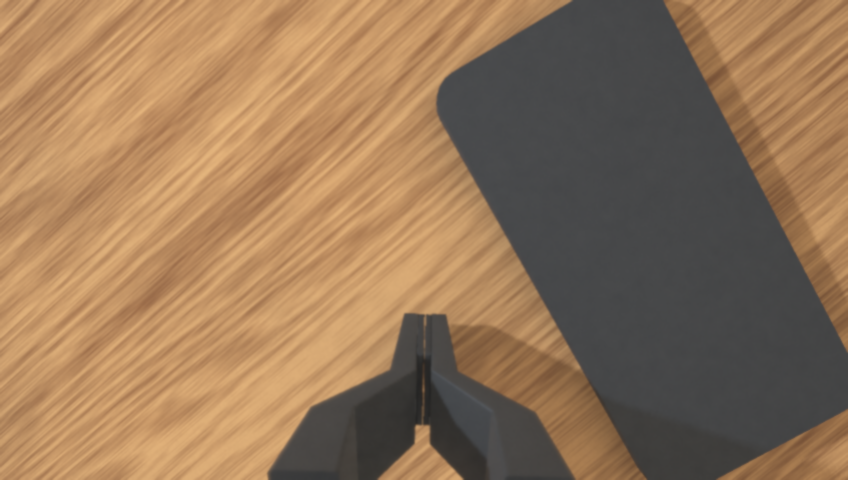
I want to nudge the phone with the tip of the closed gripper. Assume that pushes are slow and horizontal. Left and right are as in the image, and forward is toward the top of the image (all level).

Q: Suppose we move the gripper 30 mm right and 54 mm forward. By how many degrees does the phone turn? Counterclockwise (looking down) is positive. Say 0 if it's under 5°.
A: -18

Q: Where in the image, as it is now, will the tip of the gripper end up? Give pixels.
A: (527, 164)

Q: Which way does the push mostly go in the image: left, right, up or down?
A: up
